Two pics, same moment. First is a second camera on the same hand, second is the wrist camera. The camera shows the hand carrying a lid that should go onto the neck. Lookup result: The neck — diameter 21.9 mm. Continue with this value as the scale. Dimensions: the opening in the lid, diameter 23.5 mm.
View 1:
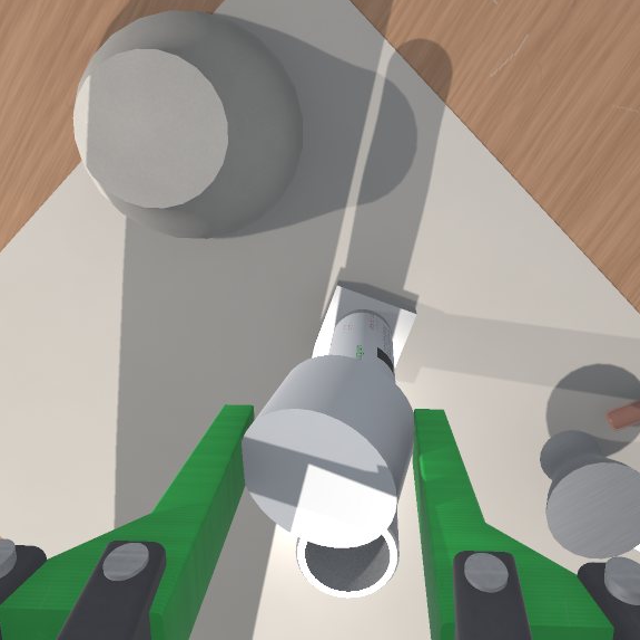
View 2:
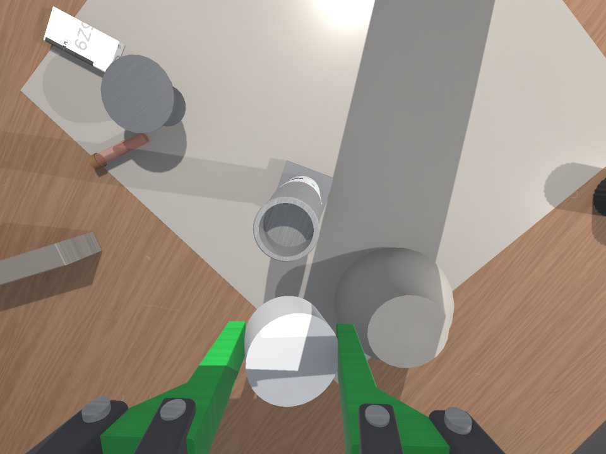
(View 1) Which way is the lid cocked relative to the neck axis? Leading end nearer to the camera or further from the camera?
nearer
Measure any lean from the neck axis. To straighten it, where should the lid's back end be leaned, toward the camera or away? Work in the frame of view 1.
It should be leaned toward the camera.
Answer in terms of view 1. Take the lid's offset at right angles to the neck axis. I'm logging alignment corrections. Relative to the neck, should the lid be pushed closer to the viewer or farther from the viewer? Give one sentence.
It should be pushed farther from the viewer.
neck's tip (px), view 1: (347, 555)
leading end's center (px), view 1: (346, 417)
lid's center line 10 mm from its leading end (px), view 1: (327, 455)
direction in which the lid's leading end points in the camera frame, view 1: [0.29, -0.31, 0.90]
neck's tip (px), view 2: (286, 230)
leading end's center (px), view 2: (285, 335)
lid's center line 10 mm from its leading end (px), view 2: (290, 350)
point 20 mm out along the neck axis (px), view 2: (278, 247)
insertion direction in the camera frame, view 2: [0.03, -0.20, 0.98]
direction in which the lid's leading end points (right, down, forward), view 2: [-0.24, -0.07, 0.97]
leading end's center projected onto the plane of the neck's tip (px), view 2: (286, 327)
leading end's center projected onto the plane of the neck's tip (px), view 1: (347, 403)
